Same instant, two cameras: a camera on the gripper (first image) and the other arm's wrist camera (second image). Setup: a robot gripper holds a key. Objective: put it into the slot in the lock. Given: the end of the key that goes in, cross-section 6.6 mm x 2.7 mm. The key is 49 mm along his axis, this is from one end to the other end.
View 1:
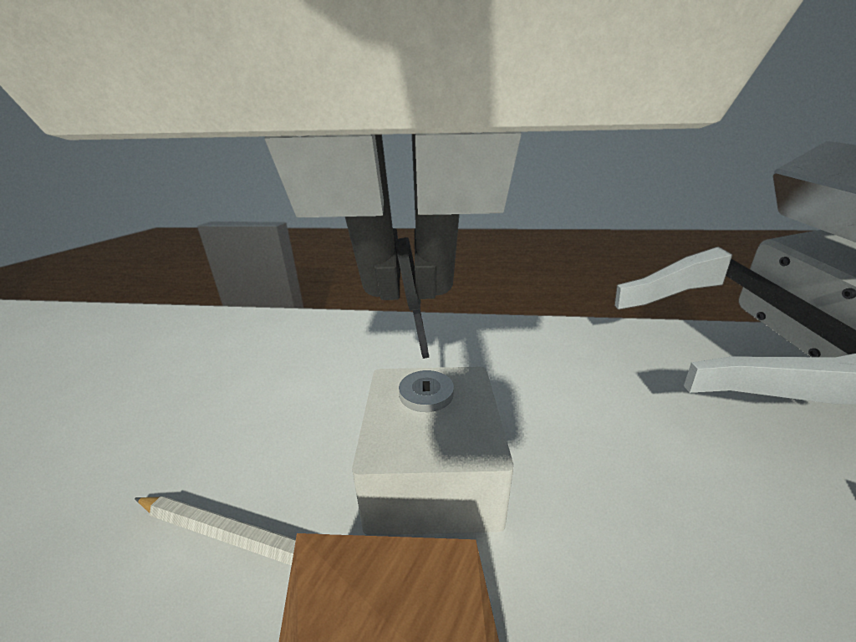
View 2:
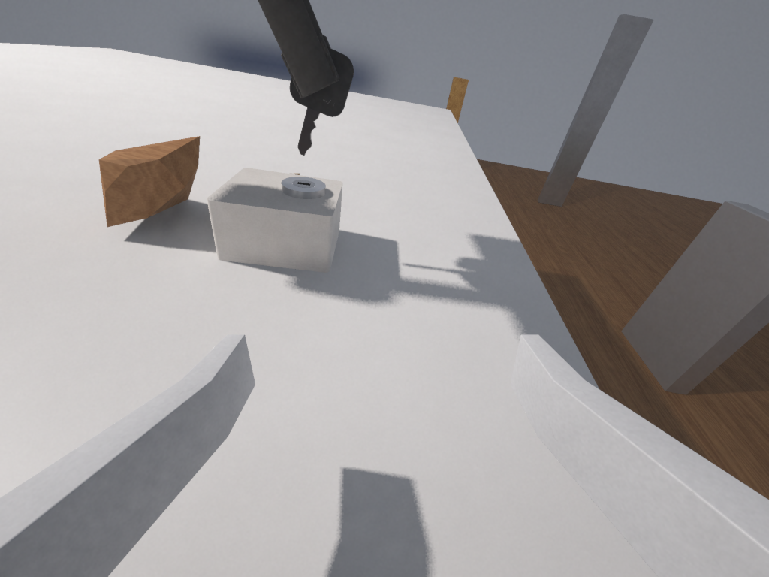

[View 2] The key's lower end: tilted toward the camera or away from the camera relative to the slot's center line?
toward
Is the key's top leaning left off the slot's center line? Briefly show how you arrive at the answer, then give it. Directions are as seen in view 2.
Lower end at [302, 154]
30 mm back along its center line: [318, 93]
If it were straight, that would be at [302, 88]
The difference has a component of 16.4 px right
At about 2.14 px/mm, that's 16.4 / 2.14 = 7.7 mm
Its top leans asin(7.7 / 30) = 15° that way, so its lower end points left
=> no
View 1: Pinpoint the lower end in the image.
[426, 357]
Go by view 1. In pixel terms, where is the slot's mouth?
[426, 386]
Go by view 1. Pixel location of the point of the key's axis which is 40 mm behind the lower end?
[407, 261]
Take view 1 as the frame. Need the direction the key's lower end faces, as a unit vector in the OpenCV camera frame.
[0.18, 0.96, 0.23]
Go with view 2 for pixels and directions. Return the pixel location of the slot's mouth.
[303, 183]
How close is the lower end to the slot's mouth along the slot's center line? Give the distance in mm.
15.5 mm
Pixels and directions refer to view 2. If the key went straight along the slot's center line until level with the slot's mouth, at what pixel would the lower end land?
[302, 183]
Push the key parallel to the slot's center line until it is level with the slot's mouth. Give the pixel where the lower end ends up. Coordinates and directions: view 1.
[426, 387]
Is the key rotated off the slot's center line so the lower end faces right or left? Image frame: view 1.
right
